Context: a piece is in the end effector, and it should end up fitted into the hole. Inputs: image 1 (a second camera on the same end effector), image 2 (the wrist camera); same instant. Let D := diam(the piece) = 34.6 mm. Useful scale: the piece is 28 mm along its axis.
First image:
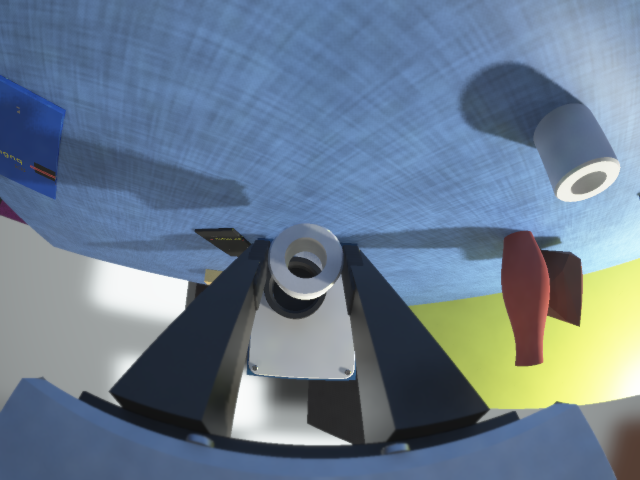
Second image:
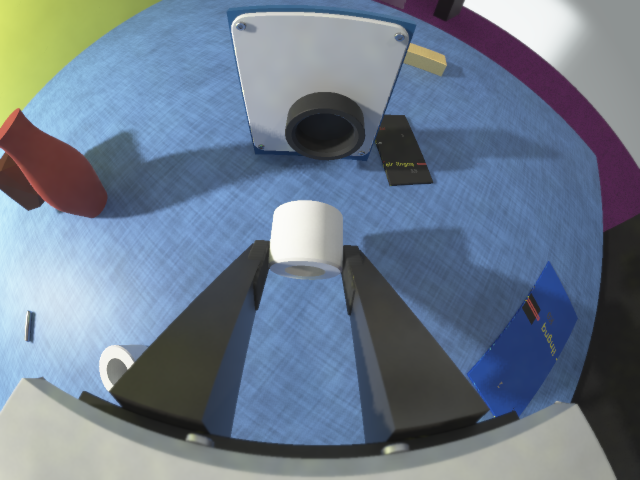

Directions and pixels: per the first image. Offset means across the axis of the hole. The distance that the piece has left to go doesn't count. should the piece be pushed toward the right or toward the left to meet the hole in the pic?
toward the left

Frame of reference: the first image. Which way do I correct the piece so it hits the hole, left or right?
left

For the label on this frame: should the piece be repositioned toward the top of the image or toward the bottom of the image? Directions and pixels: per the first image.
Bottom

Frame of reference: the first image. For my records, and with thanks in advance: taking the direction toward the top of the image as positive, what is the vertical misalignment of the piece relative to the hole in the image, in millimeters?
+2.4 mm

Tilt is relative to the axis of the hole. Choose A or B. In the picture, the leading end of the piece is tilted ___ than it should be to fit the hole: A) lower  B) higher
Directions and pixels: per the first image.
B

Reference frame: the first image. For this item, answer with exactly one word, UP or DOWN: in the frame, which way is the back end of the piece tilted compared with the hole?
DOWN

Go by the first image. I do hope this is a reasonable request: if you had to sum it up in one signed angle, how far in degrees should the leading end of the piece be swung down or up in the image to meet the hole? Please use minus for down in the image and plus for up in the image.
-3°
